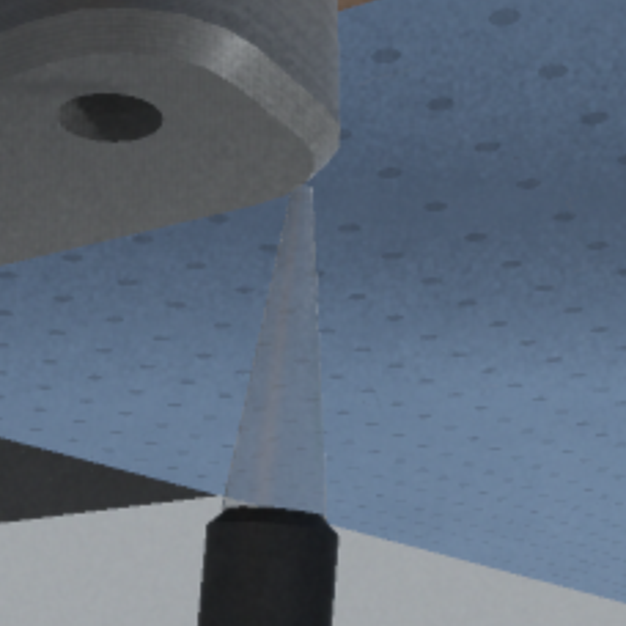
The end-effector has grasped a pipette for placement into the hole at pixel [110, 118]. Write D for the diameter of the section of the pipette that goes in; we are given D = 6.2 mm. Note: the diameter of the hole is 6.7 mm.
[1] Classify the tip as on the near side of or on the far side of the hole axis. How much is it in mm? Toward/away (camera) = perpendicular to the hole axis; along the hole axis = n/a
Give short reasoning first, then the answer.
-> Tip at [302, 188], hole at [110, 118]
Gap along the axis ≈ 5.9 mm
Pushed straight in, it lands at [301, 97]
Its miss has a component of 22.5 px to the near side
Scale that way ≈ 7.61 px/mm
Offset = 22.5 / 7.61 = 3.0 mm
Answer: near side, 3.0 mm

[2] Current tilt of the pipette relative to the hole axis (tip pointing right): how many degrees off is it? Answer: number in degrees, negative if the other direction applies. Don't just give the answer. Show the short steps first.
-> Tip at [302, 188]
20 mm back along its center line: [273, 518]
If it were straight, that would be at [306, 517]
The difference has a component of 31.4 px left
At about 17.36 px/mm, that's 31.4 / 17.36 = 1.8 mm
Its rear end leans asin(1.8 / 20) = 5° that way, so its tip points right
Answer: 5

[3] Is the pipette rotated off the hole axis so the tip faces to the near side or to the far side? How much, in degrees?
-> near side, 3°

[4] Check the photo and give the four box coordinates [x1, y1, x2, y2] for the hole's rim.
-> [56, 93, 162, 142]

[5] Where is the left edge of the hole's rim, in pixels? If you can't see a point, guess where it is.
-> [56, 118]

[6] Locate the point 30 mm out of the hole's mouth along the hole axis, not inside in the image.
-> [102, 594]
